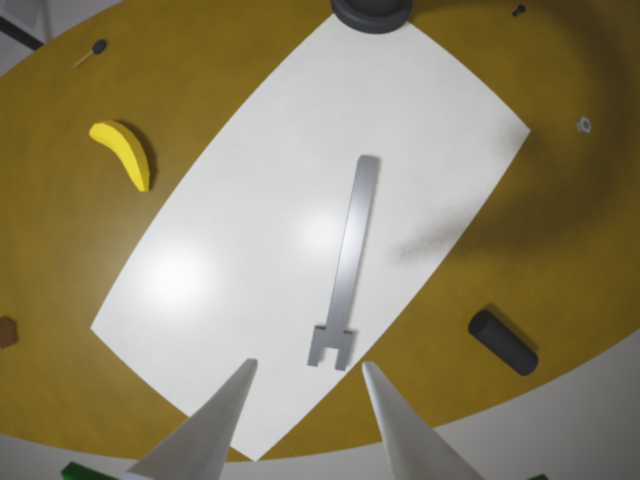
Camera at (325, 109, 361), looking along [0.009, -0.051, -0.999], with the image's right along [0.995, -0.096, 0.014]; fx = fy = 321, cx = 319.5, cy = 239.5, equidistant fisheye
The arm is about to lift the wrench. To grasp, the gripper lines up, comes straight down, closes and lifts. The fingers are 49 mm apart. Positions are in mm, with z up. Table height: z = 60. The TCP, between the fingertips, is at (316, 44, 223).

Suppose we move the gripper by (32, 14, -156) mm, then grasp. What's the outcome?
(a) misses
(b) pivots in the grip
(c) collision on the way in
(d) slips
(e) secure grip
e

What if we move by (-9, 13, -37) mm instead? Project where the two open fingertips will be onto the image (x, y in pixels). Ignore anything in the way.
(249, 317) and (335, 320)

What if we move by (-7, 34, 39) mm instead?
(204, 318) and (351, 325)

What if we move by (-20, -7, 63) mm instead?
(172, 458) and (325, 475)

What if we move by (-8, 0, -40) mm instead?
(256, 336) and (340, 338)
